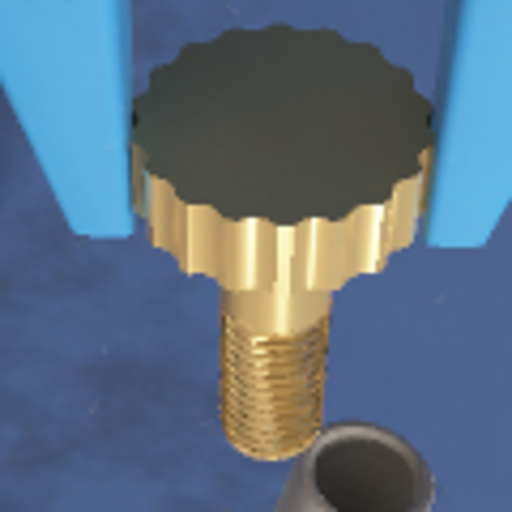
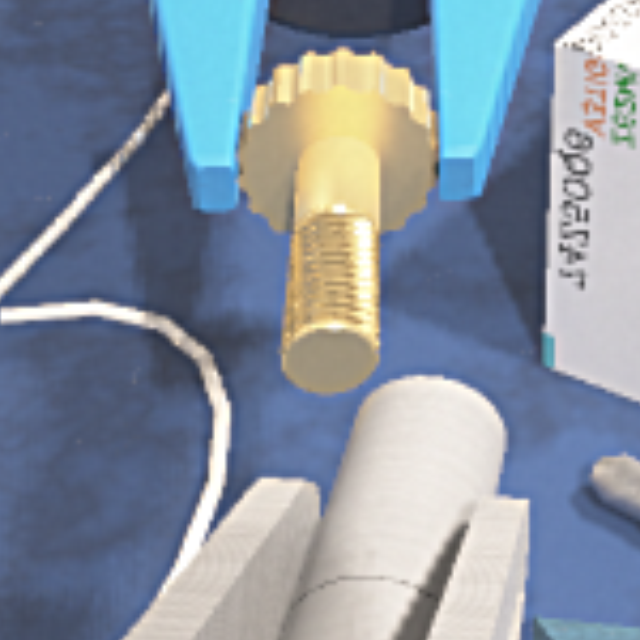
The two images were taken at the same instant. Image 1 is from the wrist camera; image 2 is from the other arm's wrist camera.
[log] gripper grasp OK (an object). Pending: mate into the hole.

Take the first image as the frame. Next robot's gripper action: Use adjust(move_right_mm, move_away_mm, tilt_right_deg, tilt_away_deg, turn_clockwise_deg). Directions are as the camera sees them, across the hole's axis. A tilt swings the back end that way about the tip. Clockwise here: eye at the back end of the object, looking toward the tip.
adjust(12.9, 5.8, 11, 7, 0)

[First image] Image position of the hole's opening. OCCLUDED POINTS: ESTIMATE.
(366, 474)

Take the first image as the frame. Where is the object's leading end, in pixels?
(271, 421)

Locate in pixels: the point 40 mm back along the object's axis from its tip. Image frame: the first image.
(280, 179)

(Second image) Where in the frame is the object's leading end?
(329, 361)

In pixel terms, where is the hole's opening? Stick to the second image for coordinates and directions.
(431, 432)

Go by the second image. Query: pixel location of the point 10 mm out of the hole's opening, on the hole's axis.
(446, 373)

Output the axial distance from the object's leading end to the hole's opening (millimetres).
8.7 mm

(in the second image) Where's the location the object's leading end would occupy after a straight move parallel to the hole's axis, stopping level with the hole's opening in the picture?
(310, 412)

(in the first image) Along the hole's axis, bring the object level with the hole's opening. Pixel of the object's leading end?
(254, 466)

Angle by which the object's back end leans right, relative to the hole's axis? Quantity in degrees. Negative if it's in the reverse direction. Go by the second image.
-13
